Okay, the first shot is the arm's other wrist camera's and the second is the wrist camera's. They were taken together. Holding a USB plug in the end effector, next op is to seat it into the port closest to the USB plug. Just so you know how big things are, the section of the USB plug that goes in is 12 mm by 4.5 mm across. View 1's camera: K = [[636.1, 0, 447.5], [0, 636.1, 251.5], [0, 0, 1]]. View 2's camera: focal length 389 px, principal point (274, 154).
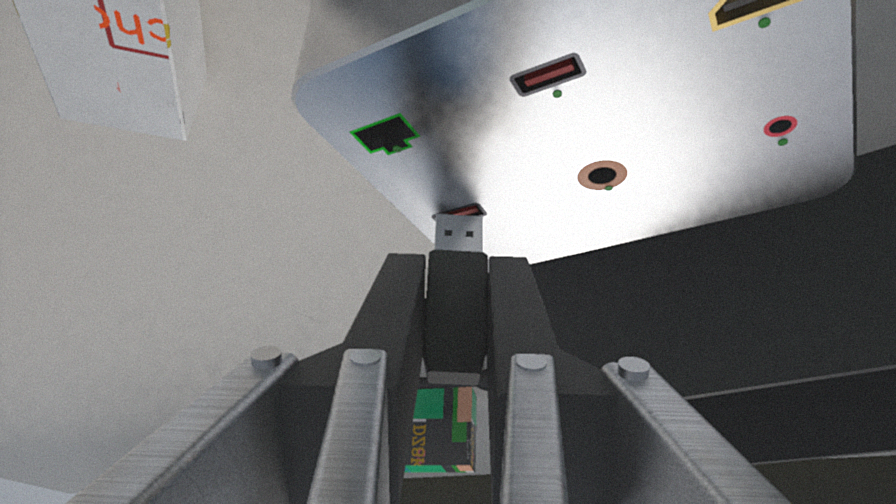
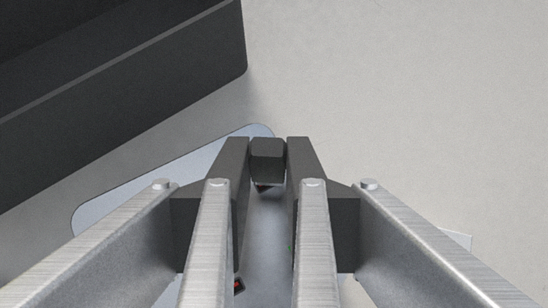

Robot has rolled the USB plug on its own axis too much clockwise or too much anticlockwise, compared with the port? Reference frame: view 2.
clockwise
